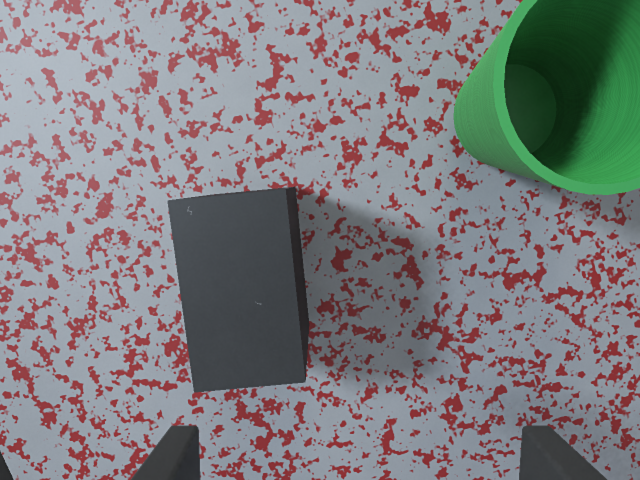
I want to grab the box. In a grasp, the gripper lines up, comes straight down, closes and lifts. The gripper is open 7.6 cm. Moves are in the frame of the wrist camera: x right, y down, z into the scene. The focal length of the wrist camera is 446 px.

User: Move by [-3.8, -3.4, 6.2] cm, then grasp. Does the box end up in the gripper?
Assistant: Yes.

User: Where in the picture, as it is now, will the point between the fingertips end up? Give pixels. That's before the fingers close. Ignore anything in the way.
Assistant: [244, 285]
